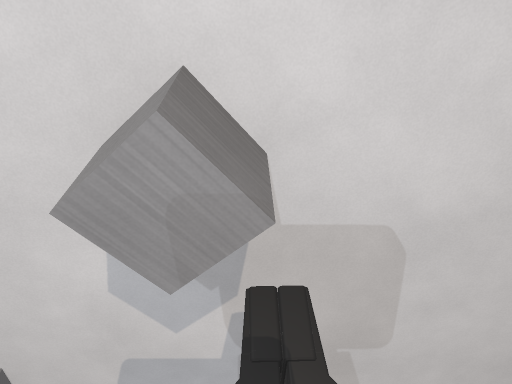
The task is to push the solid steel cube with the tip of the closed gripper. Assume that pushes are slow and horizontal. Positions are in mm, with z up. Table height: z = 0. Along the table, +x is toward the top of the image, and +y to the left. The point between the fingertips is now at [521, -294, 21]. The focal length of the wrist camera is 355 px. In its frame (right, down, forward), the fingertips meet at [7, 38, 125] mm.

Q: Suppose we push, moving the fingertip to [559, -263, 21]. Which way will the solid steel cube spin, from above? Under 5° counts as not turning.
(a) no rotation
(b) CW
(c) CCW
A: b

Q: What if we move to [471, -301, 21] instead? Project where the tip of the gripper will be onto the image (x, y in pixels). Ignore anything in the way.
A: [290, 378]

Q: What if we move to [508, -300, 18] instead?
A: [289, 315]

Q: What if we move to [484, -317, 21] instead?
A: [330, 359]

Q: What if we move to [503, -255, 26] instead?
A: [169, 346]

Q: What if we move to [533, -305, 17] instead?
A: [307, 267]
